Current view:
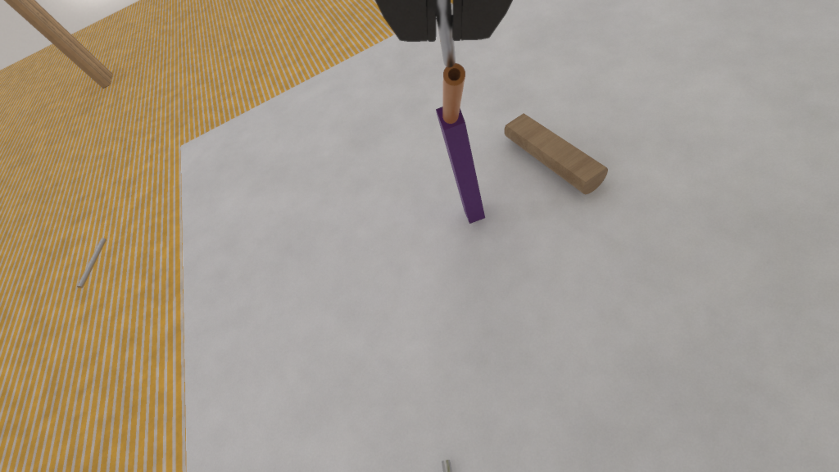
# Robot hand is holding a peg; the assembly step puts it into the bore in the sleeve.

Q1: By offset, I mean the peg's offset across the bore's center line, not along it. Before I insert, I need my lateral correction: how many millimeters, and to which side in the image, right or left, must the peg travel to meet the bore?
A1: 2.0 mm, right

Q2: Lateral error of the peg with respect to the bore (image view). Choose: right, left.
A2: Left

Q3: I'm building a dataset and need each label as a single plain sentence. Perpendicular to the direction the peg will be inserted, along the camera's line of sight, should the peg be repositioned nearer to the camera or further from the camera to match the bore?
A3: It should be repositioned nearer to the camera.

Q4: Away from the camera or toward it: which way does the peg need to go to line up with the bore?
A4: toward

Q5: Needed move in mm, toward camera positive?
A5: 3.5 mm

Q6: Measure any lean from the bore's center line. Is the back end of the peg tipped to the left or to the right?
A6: left

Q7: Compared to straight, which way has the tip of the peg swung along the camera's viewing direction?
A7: Away from the camera

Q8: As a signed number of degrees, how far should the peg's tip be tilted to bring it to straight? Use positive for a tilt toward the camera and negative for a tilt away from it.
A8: +1.8°
